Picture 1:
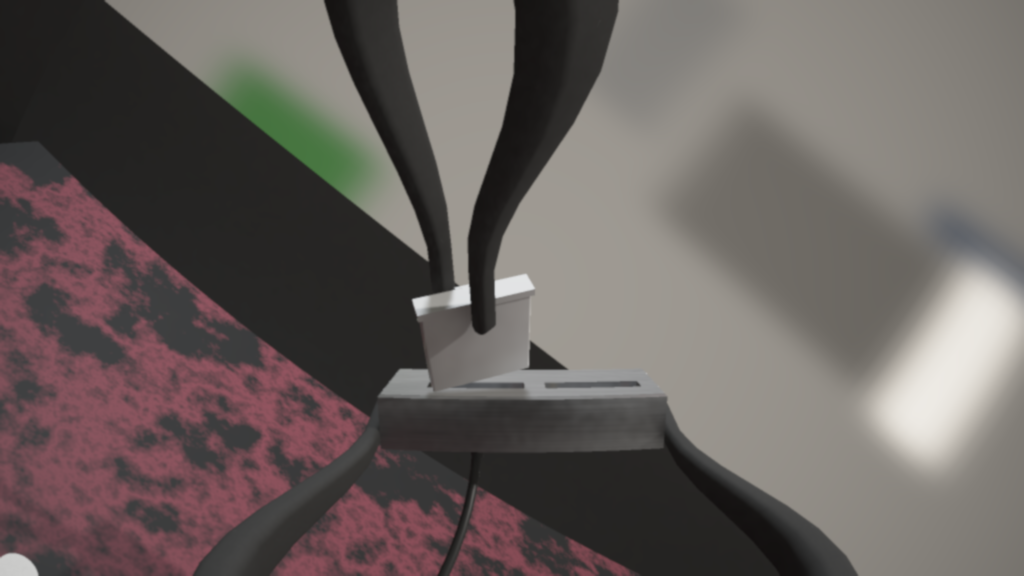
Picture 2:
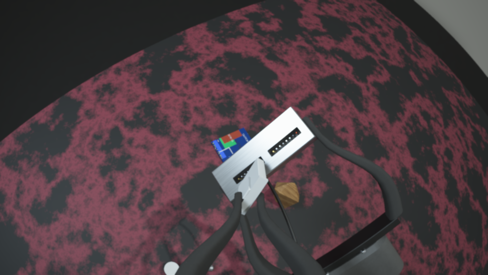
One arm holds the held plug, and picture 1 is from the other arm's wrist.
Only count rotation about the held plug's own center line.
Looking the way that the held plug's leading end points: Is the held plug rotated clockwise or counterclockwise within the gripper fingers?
Clockwise
